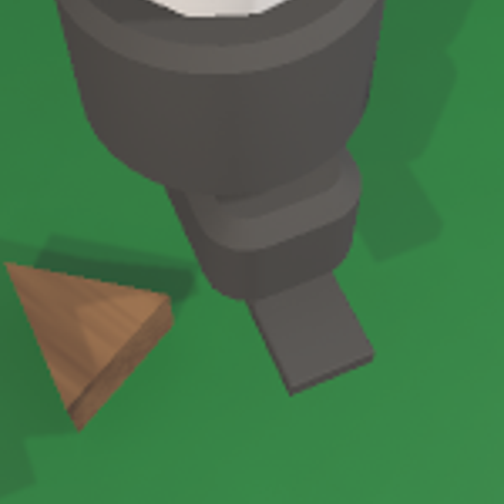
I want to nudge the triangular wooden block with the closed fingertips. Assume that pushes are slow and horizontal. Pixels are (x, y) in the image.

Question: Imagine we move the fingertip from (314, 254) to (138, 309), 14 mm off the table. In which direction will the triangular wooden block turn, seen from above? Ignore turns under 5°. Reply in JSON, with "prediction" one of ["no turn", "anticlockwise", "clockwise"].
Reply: {"prediction": "no turn"}
